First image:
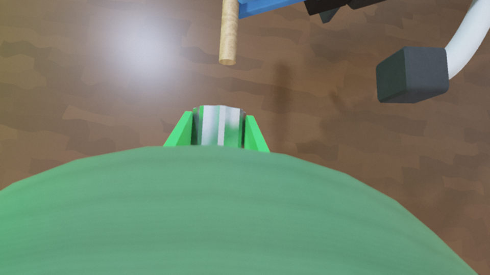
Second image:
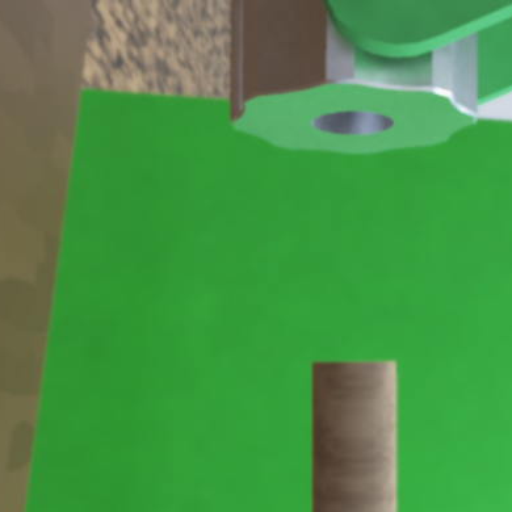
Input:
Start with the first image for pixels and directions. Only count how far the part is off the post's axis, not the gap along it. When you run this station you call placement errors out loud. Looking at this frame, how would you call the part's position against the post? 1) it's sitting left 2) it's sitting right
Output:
1
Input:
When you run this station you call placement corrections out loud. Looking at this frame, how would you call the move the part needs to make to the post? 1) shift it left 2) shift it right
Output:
2
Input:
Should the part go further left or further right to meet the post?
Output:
right
